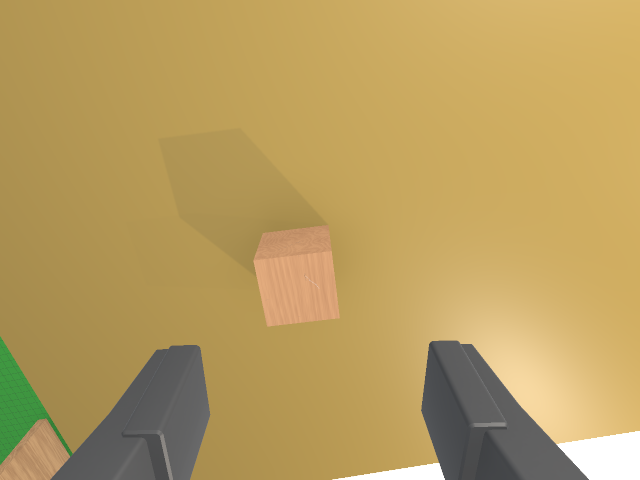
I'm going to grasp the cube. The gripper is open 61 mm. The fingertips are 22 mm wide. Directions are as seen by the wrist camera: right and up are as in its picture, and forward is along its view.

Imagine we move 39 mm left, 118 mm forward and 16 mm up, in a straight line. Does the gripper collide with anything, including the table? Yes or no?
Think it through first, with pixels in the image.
Path of the gripper's tip: (315, 379) to (251, 277)
Height above the table: 136 mm to 19 mm
After 103 mm, a finger hits the cube at (329, 267).
Answer: Yes
